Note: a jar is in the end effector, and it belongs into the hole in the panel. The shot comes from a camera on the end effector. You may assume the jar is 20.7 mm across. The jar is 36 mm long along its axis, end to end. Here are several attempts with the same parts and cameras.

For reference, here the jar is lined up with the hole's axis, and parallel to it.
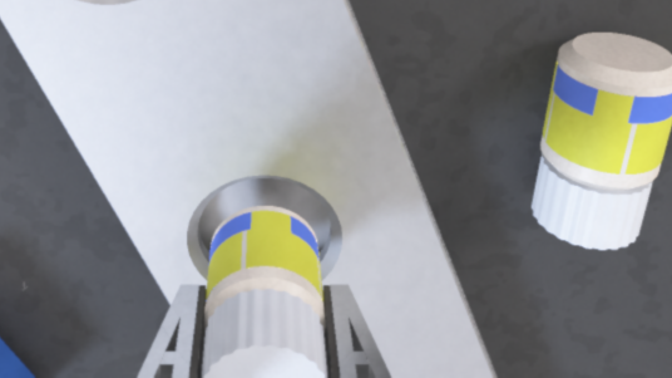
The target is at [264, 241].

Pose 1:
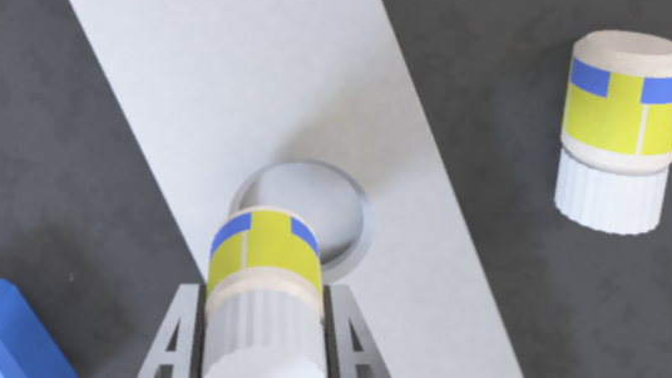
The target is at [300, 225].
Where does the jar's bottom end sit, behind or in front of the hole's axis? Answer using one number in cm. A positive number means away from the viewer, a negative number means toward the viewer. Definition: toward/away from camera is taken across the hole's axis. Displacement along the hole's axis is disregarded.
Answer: -0.2

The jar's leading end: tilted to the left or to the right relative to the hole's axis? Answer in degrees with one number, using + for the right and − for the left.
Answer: -3

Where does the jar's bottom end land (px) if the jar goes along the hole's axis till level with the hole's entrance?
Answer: [266, 216]

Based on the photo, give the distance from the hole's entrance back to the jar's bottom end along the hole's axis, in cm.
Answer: 1.0 cm

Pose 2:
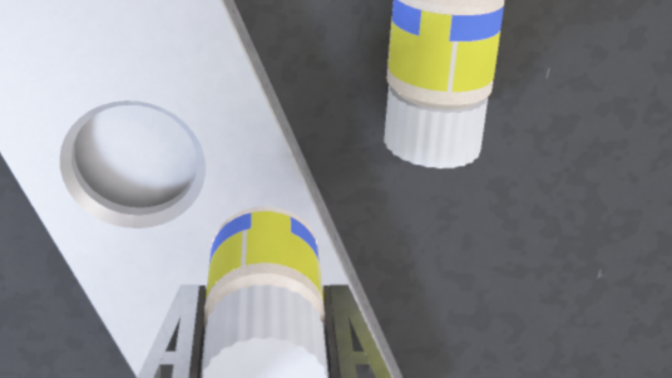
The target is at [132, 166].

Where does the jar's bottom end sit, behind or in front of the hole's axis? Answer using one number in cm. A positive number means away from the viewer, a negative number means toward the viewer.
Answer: +0.5

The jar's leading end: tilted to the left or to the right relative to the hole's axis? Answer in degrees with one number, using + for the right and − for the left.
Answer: 0

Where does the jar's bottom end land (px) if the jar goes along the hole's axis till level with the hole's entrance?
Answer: [264, 203]

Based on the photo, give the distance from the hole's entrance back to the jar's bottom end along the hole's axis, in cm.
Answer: 1.5 cm

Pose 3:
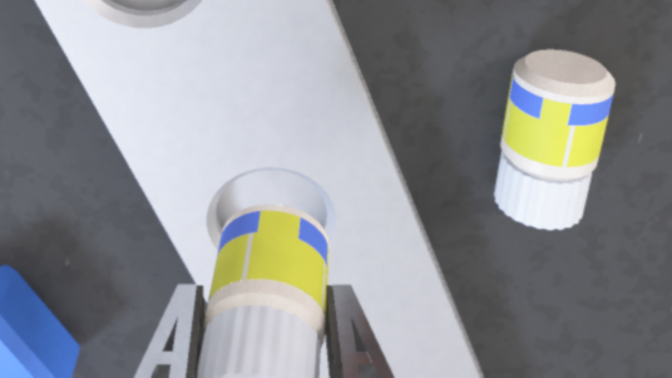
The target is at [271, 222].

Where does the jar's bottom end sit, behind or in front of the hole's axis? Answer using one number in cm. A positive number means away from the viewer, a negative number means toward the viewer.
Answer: -1.8

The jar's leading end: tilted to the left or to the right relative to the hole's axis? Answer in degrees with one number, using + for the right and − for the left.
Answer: +6

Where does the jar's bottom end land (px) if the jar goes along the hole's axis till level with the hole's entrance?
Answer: [274, 156]

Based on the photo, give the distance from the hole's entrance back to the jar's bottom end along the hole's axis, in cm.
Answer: 2.8 cm

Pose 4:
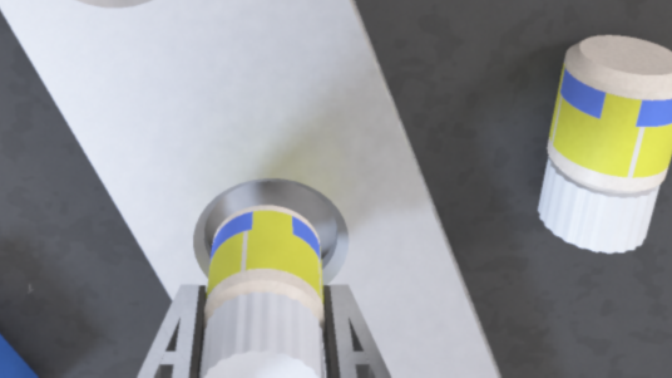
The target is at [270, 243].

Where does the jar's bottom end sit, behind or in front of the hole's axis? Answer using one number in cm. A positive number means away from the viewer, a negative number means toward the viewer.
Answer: -0.1

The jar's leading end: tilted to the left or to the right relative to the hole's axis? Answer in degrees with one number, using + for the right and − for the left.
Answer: +1

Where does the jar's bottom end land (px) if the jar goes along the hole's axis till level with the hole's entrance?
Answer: [266, 240]

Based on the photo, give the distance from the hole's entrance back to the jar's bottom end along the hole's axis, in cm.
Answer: 0.0 cm

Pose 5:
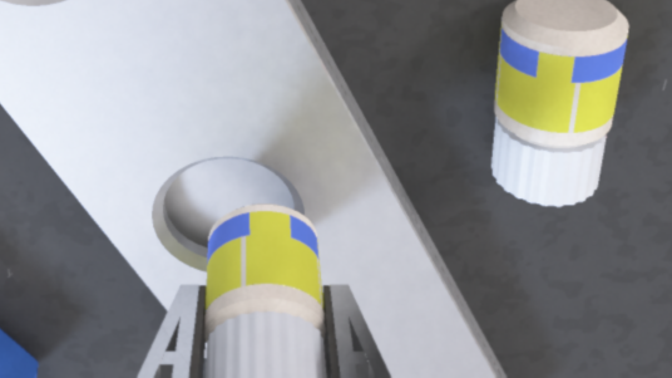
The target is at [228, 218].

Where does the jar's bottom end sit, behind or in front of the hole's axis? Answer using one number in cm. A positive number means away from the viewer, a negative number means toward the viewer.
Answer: -0.2

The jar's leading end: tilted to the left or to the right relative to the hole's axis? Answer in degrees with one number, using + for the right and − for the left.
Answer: -1

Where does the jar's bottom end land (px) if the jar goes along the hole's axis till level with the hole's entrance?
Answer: [262, 212]

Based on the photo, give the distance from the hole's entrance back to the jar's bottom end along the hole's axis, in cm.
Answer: 0.6 cm

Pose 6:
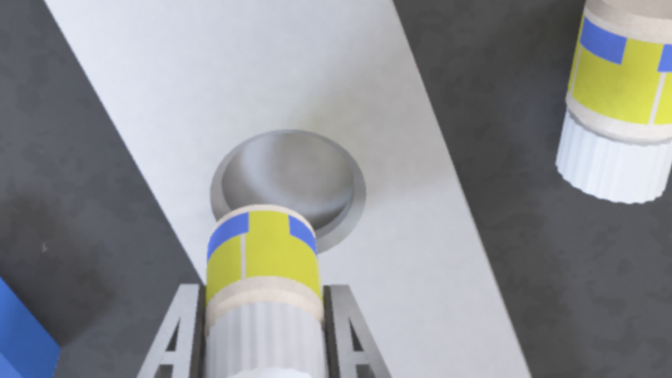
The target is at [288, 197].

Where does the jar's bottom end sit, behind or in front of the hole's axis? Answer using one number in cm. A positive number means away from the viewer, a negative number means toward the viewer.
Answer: +0.6

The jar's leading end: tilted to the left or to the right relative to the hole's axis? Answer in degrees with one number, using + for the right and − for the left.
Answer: -2

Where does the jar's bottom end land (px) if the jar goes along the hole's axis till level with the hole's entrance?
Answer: [261, 223]

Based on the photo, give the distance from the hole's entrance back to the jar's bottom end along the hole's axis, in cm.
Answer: 0.4 cm

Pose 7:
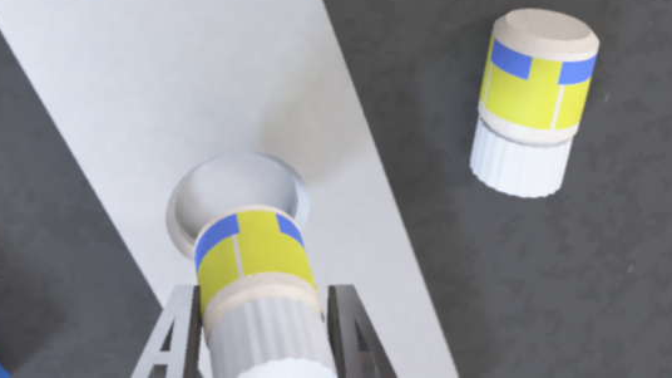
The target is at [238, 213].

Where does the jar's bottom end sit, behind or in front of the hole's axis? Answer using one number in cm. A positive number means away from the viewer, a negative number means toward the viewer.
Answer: -0.3

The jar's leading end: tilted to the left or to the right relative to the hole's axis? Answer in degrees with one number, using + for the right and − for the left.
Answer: +1

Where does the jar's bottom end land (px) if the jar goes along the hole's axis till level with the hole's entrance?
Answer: [237, 200]

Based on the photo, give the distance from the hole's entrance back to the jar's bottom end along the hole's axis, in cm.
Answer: 1.3 cm
